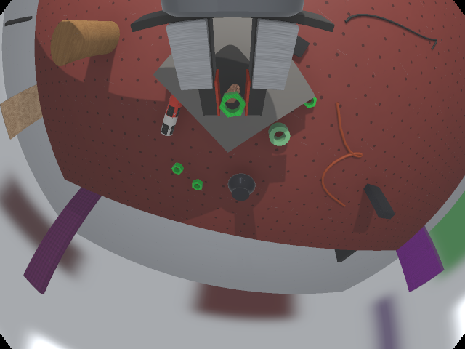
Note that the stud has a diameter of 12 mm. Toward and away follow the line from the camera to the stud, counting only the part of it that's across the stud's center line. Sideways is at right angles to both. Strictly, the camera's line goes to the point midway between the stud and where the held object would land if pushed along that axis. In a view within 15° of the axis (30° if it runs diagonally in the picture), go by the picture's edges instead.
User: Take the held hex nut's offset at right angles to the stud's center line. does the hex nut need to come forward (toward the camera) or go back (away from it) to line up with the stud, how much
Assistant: forward, 2.6 mm
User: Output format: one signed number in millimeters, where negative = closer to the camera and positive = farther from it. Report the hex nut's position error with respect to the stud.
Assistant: 2.6
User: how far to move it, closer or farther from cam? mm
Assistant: closer, 2.6 mm
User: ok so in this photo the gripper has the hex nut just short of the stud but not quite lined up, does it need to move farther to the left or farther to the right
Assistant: farther to the left
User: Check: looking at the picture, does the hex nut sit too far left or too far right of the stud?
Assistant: Too far right
